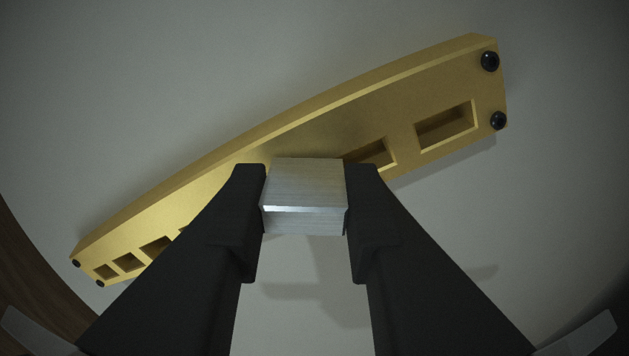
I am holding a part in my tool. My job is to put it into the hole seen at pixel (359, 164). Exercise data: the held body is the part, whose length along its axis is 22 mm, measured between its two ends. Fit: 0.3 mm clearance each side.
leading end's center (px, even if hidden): (307,169)
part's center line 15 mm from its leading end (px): (304,203)
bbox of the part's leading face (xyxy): [275, 158, 339, 180]
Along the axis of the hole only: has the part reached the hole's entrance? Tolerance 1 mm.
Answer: yes
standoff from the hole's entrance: 0.8 mm
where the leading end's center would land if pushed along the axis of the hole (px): (307,168)
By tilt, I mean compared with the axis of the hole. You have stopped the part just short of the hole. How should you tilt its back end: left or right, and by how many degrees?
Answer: Right, 4.2°
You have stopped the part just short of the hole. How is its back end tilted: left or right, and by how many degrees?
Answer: Left, 4.2°
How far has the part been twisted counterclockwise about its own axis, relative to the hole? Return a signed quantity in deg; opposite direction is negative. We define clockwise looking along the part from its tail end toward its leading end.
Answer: -26.8
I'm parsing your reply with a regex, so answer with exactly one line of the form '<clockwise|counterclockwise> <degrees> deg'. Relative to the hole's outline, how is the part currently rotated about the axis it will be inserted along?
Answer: clockwise 26.8 deg
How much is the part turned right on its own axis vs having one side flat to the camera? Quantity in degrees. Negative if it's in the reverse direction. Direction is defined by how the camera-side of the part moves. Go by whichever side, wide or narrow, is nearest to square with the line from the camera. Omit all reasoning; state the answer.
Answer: -4.6
